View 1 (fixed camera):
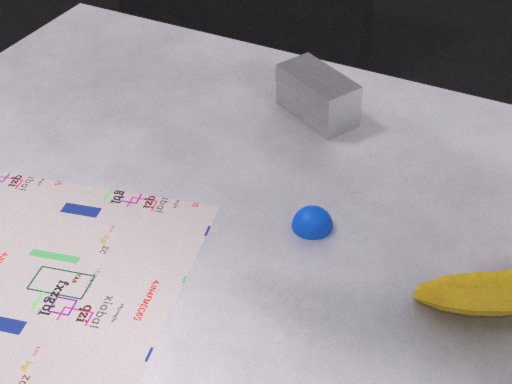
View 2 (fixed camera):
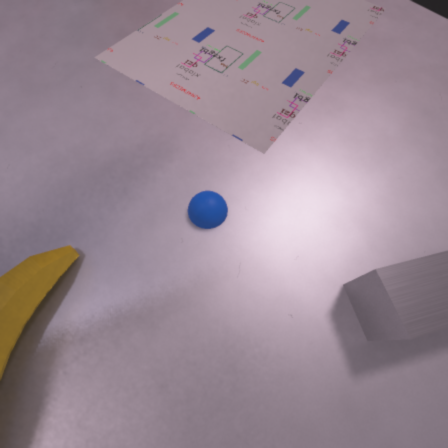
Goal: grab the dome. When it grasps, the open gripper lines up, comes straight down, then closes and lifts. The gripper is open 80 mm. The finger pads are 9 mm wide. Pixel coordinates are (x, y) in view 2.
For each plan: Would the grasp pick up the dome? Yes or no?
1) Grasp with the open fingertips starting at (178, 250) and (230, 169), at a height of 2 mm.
Yes
